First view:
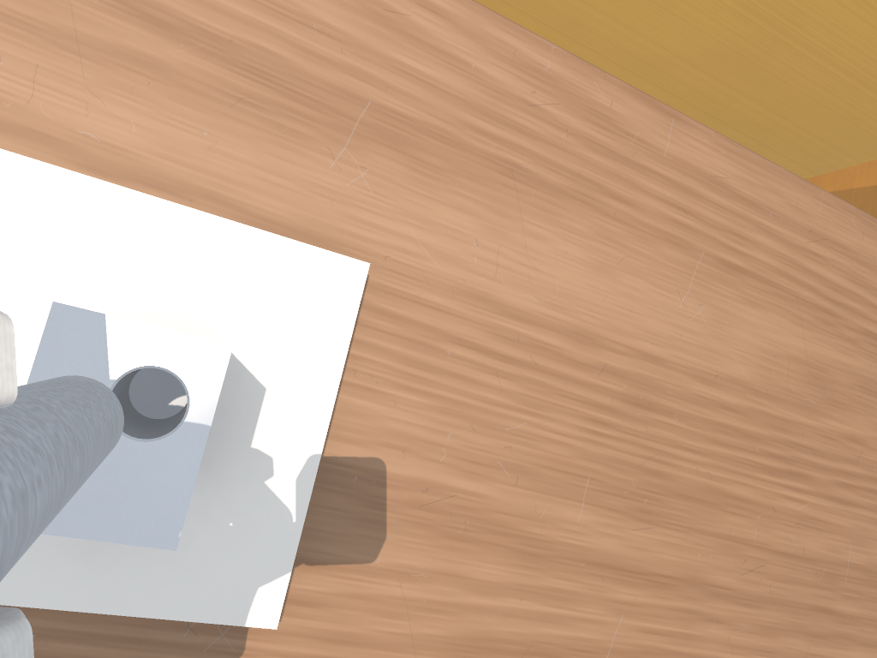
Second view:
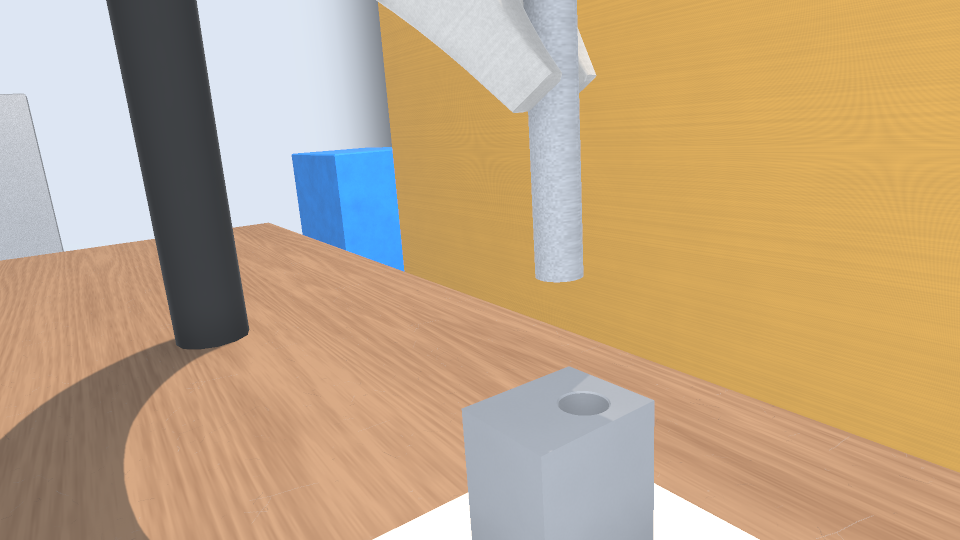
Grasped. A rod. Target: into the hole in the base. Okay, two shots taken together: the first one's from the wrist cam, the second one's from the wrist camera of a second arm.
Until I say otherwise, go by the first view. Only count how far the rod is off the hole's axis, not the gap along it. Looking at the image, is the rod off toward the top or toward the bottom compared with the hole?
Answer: It's off toward the top of the image.
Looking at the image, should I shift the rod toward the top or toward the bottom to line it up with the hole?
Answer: Shift it toward the bottom of the image.
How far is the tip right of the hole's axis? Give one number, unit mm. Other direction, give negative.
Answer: -9
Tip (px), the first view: (71, 422)
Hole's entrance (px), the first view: (148, 403)
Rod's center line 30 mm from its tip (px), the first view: (21, 452)
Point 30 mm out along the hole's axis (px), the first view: (135, 417)
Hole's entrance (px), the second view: (583, 402)
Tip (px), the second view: (559, 275)
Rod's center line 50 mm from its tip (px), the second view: (554, 120)
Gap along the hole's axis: 43 mm
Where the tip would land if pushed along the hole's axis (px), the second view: (563, 395)
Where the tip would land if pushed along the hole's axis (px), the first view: (108, 400)
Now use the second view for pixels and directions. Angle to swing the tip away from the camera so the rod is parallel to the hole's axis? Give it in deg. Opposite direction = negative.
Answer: 0.0
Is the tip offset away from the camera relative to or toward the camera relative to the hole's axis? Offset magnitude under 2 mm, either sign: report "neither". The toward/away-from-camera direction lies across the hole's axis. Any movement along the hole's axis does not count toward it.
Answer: Away
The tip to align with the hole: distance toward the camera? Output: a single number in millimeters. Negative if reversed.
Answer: +5
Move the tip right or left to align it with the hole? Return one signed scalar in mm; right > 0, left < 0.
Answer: +7
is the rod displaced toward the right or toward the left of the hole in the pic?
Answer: toward the left
